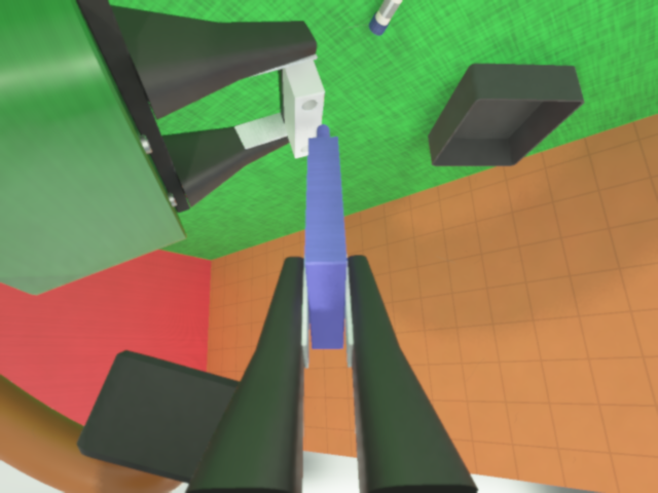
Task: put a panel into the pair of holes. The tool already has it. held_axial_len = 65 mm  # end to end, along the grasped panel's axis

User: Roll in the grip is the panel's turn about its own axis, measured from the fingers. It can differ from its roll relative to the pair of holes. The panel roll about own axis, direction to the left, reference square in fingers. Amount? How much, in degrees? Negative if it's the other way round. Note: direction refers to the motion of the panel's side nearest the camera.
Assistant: 0
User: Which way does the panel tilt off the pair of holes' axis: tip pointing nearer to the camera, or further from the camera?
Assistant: Further
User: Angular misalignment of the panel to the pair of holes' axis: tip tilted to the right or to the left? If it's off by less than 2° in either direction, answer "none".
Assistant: Right
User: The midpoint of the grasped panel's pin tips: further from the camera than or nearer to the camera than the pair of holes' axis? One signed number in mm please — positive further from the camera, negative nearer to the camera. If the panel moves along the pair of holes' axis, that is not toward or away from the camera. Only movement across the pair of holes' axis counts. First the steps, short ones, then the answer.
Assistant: Tip at [323, 162], pair of holes at [308, 129]
Gap along the axis ≈ 11.5 mm
Pushed straight in, it lands at [314, 135]
Its miss has a component of 7.9 px further from the camera
Scale that way ≈ 1.5 px/mm
Offset = 7.9 / 1.5 = 5.3 mm
Answer: 5.3
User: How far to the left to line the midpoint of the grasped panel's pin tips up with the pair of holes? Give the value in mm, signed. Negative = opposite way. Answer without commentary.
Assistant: 1.3
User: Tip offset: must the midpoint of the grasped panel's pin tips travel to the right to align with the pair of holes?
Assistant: No
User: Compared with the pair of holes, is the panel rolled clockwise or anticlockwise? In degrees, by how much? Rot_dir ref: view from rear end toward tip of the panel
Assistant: Anticlockwise, 1°
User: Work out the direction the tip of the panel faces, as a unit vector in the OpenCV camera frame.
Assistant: [-0.01, -0.73, 0.68]
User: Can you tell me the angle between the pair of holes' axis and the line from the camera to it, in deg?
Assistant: 58°
